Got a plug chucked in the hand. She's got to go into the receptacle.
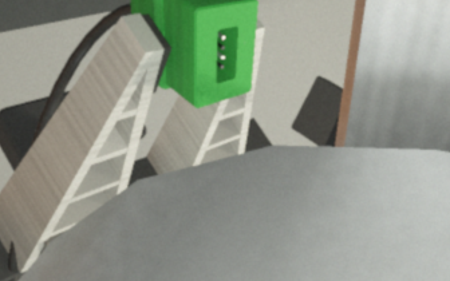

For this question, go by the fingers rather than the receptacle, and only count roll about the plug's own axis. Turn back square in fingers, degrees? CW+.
-30°
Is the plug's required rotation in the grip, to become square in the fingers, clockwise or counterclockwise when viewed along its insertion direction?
Counterclockwise
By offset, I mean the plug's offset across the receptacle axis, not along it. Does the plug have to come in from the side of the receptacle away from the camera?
Yes
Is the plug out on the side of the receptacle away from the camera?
Yes
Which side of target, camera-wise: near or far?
Far.
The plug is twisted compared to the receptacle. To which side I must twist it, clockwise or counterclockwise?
Counterclockwise
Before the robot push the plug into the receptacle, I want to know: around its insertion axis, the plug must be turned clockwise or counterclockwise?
Counterclockwise
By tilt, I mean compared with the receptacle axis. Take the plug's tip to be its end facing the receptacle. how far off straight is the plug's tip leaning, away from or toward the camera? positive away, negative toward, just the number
-3°
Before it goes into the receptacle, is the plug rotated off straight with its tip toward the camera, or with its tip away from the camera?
It's rotated with its tip toward the camera.
